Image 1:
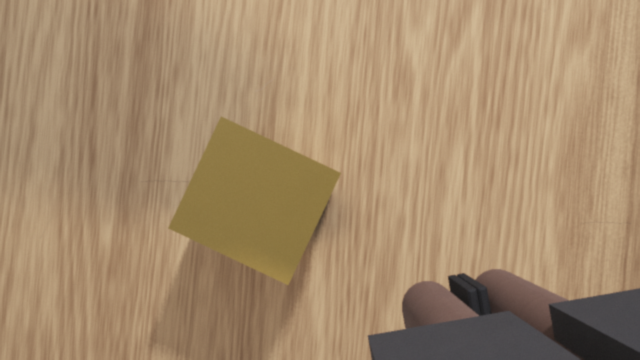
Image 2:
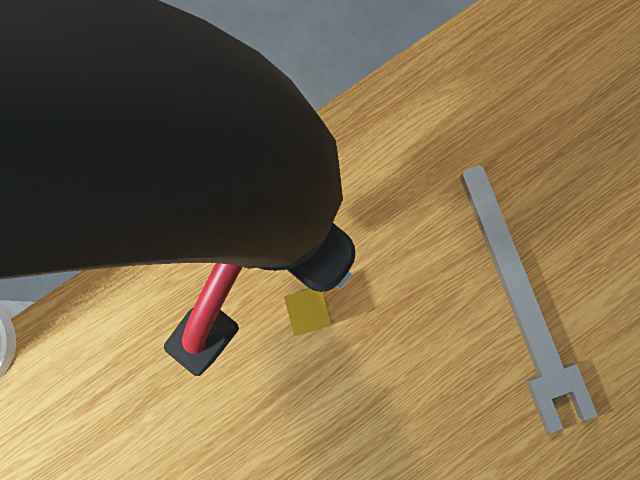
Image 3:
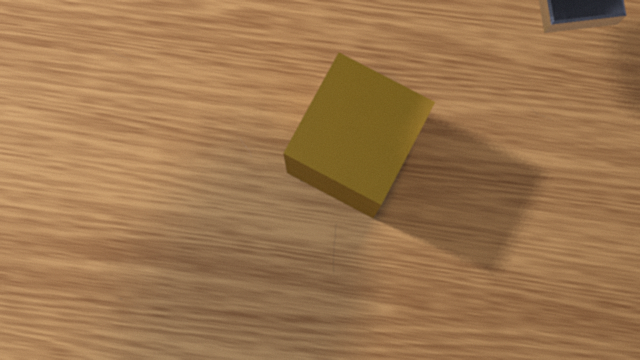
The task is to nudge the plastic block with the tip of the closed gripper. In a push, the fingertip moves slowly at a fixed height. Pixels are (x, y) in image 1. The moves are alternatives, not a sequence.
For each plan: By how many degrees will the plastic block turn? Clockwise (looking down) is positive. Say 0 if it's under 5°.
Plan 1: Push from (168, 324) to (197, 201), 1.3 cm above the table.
36
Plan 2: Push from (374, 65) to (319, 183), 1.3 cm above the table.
23
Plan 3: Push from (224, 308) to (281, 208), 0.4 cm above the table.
-35
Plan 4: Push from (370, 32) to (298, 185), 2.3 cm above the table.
12
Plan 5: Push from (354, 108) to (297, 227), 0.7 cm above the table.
44
